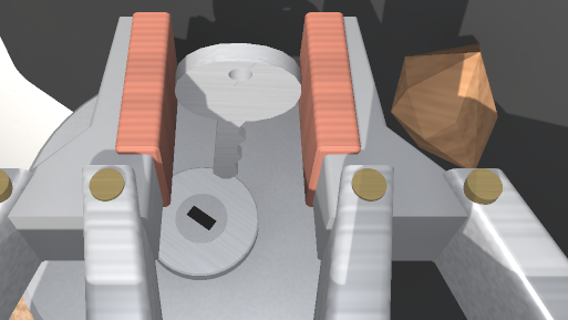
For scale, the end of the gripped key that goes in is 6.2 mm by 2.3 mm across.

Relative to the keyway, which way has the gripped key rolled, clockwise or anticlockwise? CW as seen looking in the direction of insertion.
anticlockwise
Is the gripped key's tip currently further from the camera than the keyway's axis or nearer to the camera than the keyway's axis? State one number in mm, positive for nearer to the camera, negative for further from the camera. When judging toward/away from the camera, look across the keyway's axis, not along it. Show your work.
Tip at (226, 174), keyway at (201, 217)
Gap along the axis ≈ 4.7 mm
Pushed straight in, it lands at (226, 182)
Its miss has a component of 32.7 px further from the camera
Scale that way ≈ 3.89 px/mm
Offset = 32.7 / 3.89 = 8.4 mm
Answer: -8.4
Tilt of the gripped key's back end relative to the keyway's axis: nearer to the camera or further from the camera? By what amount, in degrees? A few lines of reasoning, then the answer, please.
If it were straight, the gripped key would be seen about 27° from end-on
It's seen about 21° from end-on
Its back end leans 27 - 21 = 6° nearer to the camera, so its tip points further from the camera
Answer: 6 degrees nearer
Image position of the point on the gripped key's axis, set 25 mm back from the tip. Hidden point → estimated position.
(232, 128)
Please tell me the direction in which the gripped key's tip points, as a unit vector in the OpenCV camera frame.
[-0.07, 0.51, 0.86]
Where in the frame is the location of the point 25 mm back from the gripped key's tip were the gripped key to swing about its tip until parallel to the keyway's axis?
(224, 117)
